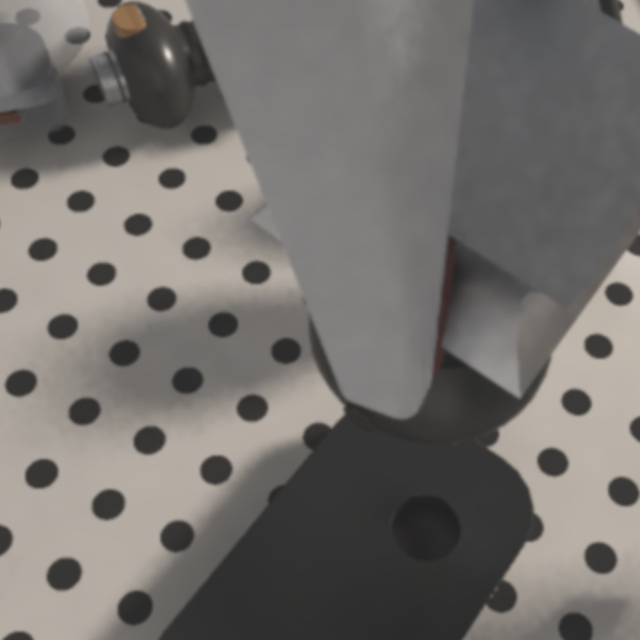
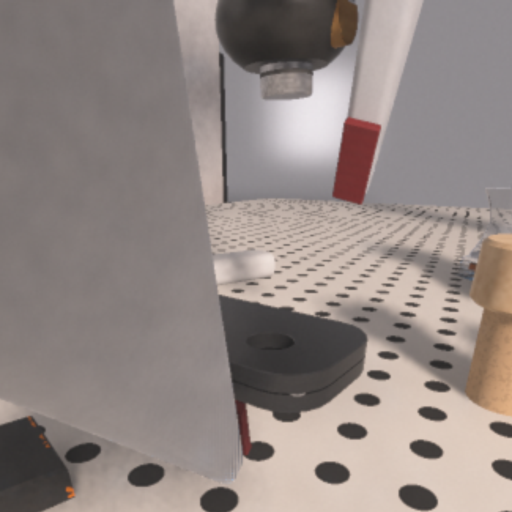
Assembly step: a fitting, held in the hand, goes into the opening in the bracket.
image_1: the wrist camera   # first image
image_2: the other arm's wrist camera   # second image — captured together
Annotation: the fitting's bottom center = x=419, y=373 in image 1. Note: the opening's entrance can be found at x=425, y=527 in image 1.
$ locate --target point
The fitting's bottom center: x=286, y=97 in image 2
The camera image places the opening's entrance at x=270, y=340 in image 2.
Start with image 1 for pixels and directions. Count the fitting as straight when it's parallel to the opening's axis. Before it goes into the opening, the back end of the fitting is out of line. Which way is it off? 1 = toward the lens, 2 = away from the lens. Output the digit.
1
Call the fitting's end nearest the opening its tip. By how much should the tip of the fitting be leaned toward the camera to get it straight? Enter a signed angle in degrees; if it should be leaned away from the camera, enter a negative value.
3.3°
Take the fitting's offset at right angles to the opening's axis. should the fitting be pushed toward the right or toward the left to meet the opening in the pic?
toward the right
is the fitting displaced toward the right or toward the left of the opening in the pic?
toward the left
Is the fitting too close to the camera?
No.
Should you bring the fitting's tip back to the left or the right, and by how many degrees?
The right, 2.5°
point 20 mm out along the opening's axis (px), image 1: x=434, y=491
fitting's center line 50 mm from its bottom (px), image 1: x=480, y=129
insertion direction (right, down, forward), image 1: [-0.05, 0.44, 0.90]
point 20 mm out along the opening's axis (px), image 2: x=272, y=270
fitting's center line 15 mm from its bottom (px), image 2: x=285, y=14
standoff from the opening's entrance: 59 mm
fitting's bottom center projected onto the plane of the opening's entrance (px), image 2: x=278, y=333
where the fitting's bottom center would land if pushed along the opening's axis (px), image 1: x=397, y=514
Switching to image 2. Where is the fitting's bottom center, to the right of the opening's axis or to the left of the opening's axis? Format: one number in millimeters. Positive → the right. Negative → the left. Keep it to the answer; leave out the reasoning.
2
